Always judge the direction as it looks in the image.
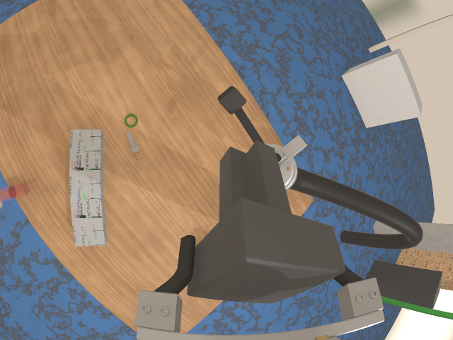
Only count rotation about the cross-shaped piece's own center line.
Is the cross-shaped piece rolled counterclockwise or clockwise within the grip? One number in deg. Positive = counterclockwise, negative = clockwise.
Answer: -28
